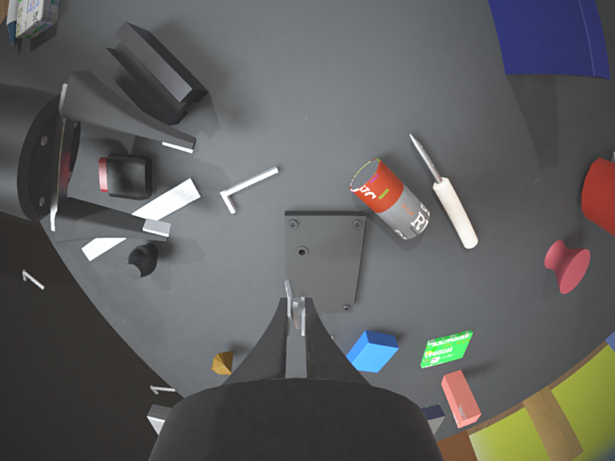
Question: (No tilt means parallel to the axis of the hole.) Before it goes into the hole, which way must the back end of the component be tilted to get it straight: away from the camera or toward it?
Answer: The back end must be tilted 5° away from the camera.

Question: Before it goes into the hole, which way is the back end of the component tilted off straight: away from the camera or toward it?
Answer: The back end is tilted 5° toward the camera.

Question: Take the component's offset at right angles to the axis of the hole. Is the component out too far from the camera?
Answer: Yes

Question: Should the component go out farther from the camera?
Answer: No

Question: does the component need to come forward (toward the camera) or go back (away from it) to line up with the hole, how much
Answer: forward, 5 mm

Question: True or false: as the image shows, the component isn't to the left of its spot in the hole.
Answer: False

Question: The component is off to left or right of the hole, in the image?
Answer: Left

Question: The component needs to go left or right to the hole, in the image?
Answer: Right

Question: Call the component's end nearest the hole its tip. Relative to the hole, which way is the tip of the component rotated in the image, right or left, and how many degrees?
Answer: Left, 8 degrees

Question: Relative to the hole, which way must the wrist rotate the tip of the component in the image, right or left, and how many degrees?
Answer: Right, 8 degrees

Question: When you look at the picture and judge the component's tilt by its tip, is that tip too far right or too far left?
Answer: The tip is too far left.
